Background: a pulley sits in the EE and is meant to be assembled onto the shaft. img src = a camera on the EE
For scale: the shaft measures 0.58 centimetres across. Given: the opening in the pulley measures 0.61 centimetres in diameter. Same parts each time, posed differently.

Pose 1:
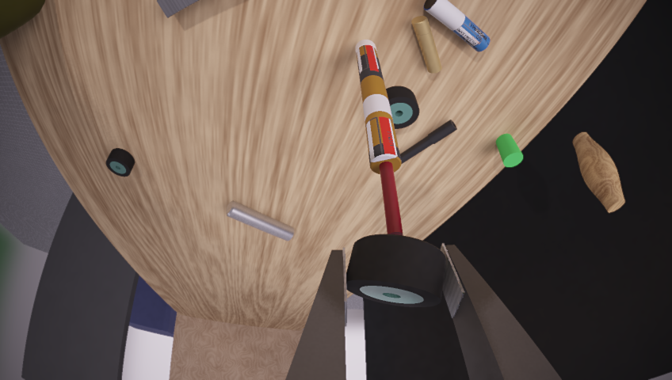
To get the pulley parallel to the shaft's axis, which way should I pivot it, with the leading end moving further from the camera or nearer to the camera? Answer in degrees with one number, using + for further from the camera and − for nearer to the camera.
0
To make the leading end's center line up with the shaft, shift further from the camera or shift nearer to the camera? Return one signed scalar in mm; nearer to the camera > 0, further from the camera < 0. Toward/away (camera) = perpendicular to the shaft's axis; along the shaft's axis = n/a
-3.0

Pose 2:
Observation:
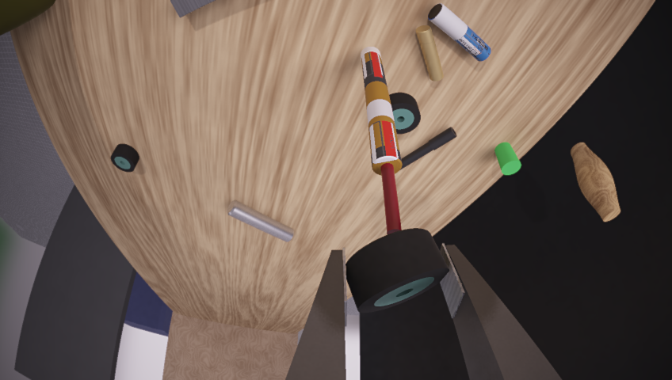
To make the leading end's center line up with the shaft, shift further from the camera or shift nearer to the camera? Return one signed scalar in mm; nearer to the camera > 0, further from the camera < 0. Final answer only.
-8.0

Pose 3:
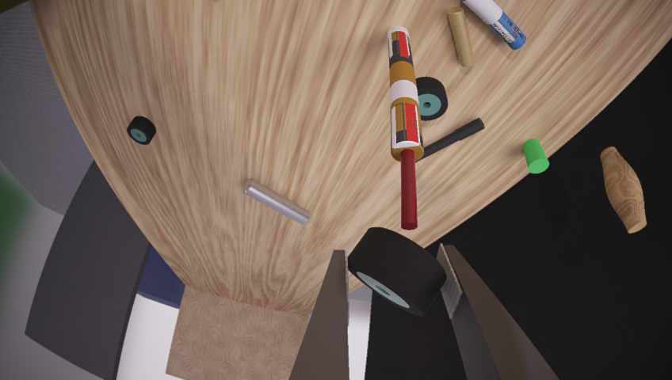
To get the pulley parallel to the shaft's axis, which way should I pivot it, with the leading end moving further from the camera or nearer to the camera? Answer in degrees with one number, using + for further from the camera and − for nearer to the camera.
2
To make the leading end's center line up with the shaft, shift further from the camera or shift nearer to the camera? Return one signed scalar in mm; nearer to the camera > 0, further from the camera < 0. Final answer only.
3.8

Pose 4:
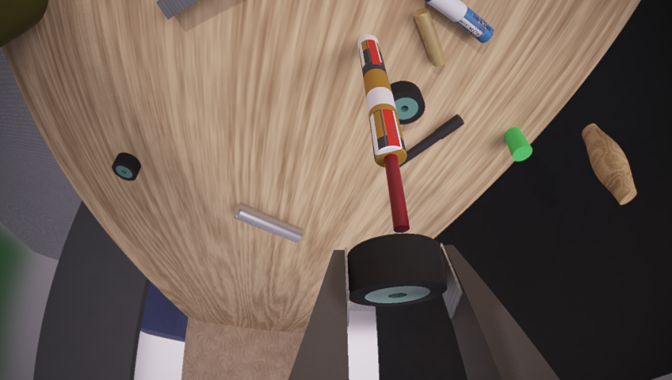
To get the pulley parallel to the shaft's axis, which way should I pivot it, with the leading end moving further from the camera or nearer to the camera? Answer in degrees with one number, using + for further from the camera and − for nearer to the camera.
0
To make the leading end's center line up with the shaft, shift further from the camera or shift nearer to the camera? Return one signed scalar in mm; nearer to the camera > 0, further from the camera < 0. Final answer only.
1.6

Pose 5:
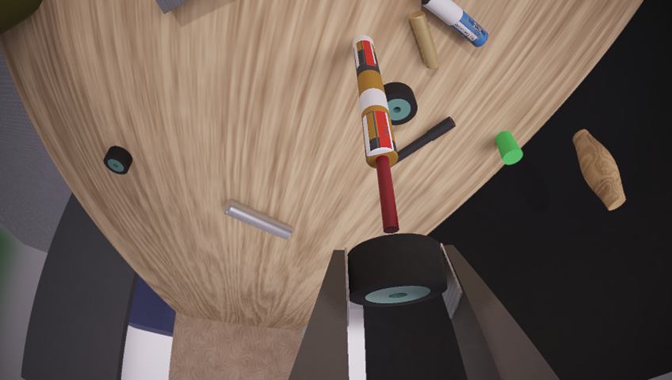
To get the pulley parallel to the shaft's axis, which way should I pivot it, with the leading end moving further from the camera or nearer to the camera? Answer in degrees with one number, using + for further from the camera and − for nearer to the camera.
0
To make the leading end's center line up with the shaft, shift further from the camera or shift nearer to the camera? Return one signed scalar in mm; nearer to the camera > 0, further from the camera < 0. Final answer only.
0.0

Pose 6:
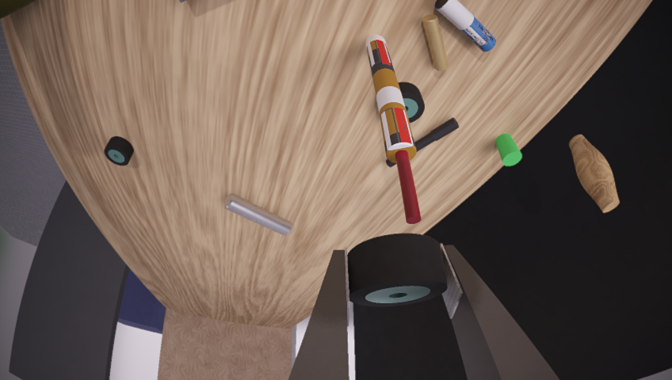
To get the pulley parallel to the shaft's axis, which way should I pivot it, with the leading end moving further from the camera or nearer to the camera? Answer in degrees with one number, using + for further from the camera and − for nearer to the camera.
0
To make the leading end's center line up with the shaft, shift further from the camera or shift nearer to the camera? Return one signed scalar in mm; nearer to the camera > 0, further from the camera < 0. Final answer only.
-3.9

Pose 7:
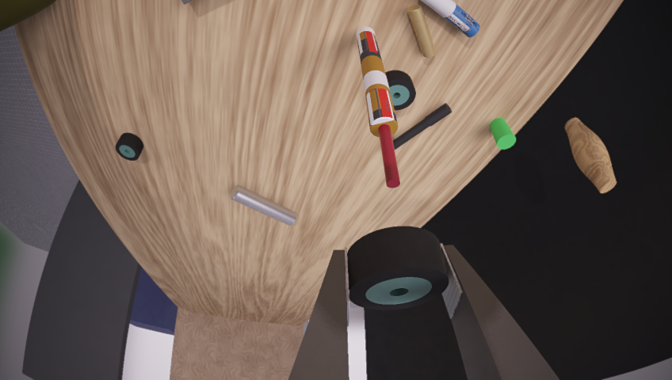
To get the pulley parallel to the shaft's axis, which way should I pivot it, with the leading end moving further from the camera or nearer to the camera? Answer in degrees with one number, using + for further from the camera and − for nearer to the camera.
-8
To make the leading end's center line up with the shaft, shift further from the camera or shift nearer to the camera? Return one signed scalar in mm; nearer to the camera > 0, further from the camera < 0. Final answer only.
-3.6
